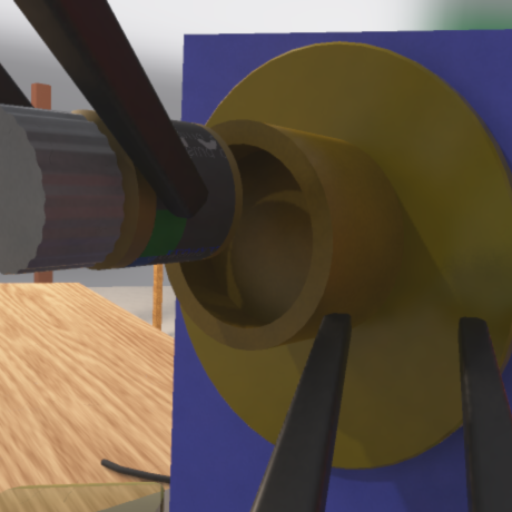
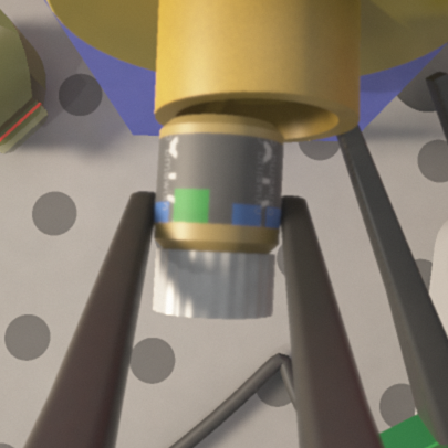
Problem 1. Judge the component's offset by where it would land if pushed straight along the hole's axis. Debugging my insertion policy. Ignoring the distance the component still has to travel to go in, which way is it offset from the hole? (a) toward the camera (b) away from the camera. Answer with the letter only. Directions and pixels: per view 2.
a
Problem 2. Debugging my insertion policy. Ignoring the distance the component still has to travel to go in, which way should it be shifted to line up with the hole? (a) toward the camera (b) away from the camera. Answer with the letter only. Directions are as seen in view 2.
b
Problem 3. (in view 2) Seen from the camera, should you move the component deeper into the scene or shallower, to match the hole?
Deeper
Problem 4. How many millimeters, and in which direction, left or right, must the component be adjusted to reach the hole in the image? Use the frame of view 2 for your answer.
7.0 mm, right
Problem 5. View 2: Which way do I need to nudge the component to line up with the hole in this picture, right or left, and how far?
Right, 7.0 mm
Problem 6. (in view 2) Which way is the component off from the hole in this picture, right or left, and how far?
Left, 7.0 mm
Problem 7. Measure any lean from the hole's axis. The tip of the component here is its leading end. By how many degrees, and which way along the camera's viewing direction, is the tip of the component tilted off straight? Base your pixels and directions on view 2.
3° toward the camera
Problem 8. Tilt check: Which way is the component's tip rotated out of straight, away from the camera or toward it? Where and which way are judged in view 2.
The tip is rotated 3° toward the camera.
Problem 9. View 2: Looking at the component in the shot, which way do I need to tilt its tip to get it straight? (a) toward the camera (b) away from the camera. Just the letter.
b
